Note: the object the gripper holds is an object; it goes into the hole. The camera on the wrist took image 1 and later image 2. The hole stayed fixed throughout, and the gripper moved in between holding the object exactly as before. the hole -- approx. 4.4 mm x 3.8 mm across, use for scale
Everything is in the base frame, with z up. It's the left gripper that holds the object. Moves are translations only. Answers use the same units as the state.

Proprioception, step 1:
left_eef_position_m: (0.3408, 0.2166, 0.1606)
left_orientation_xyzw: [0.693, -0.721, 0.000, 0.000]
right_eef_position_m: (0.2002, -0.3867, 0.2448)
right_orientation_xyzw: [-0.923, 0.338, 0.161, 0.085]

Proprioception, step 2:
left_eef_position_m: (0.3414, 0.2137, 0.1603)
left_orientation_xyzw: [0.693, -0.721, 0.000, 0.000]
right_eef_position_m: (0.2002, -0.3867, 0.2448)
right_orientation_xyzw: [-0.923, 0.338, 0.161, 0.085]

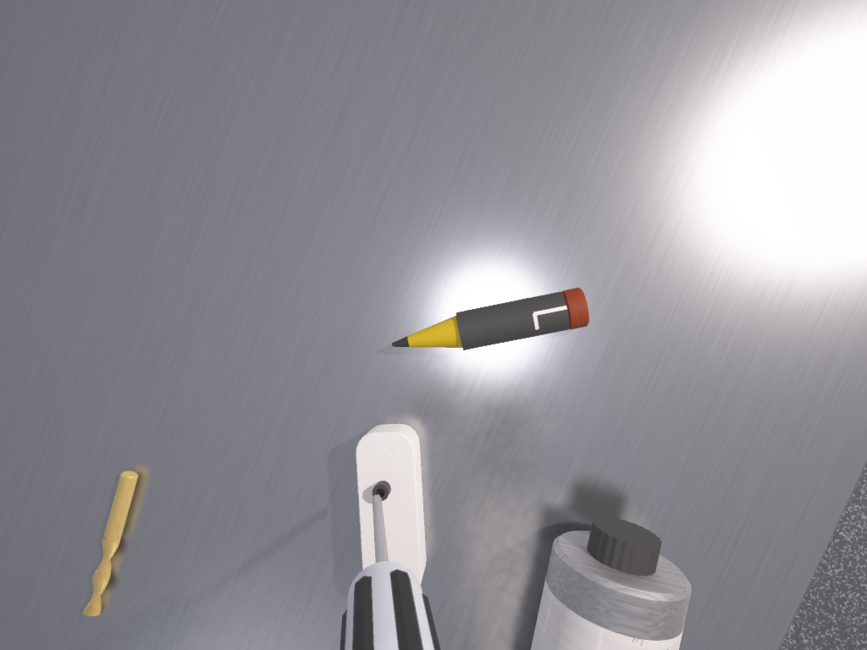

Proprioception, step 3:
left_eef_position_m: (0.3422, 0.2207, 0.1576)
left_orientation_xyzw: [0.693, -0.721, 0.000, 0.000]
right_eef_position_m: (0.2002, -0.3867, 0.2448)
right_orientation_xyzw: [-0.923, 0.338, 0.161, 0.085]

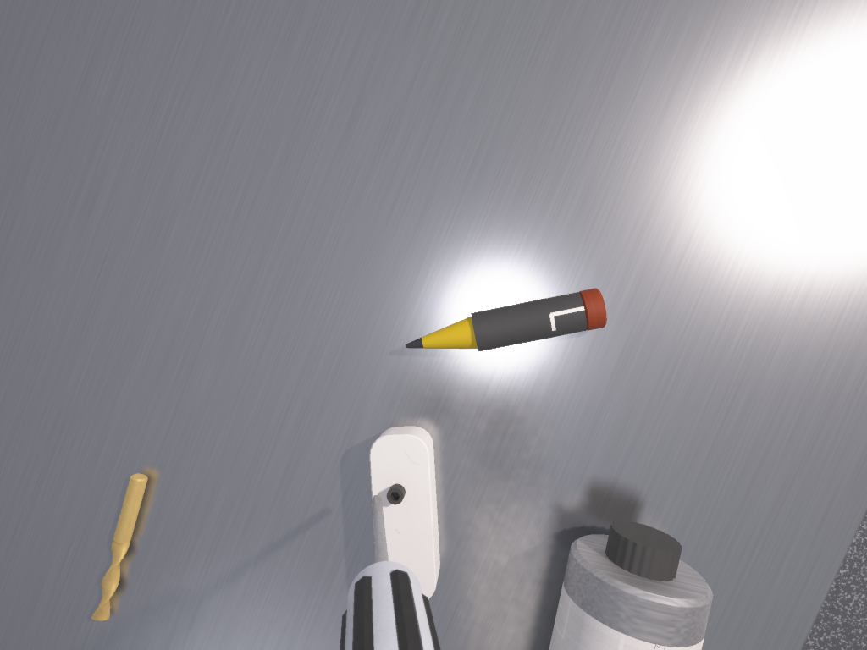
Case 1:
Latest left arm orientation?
[0.693, -0.721, 0.000, 0.000]
